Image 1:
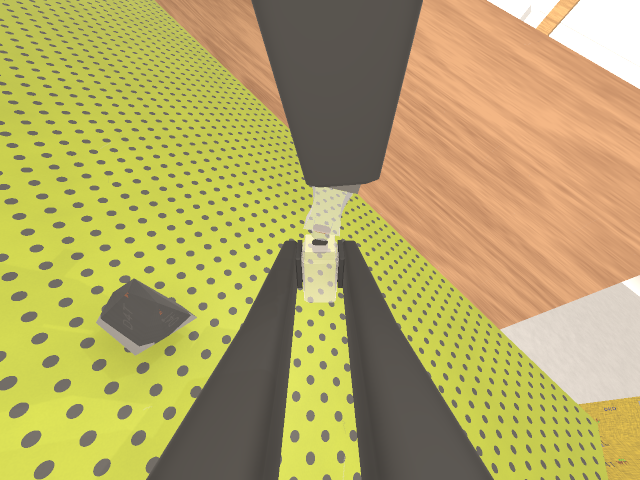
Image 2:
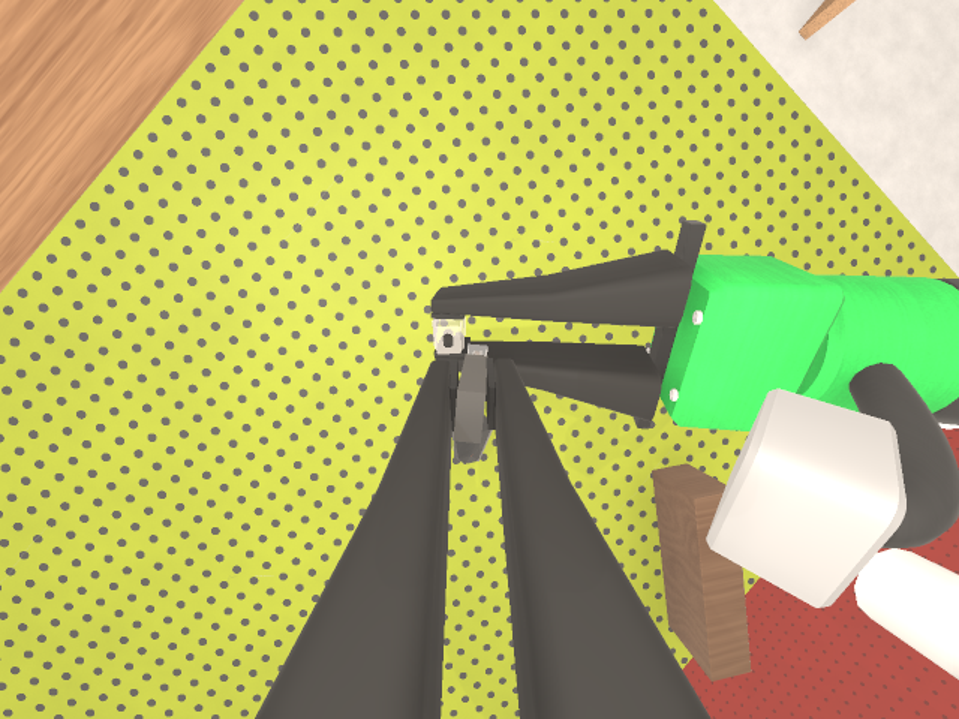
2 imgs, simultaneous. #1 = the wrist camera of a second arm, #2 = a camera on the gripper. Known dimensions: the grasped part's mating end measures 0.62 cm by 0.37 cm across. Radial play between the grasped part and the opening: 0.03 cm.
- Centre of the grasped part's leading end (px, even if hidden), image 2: [477, 356]
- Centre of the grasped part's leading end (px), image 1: [319, 236]
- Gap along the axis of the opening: 14 mm
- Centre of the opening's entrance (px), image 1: [320, 242]
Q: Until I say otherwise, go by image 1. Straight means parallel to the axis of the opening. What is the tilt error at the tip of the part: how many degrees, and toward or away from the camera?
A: 3° toward the camera
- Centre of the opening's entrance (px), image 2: [448, 340]
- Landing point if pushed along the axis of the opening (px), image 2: [476, 340]
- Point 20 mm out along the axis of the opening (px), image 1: [320, 203]
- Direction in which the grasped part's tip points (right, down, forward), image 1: [-0.19, 0.75, 0.63]
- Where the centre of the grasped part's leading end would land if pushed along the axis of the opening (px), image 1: [319, 263]
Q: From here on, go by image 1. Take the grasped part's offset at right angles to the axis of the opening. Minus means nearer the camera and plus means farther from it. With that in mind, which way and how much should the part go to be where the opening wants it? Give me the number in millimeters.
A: +12 mm
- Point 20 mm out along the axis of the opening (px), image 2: [445, 364]
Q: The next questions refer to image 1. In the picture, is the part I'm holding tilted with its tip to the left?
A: Yes
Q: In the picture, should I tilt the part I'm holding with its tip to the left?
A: No
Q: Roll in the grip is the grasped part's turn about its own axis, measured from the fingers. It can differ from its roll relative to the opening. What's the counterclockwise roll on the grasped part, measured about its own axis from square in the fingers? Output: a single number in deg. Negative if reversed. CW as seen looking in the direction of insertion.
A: -6
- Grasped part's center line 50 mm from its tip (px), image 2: [469, 414]
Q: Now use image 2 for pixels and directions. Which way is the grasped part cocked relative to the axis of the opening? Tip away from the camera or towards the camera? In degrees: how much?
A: Away, 11°
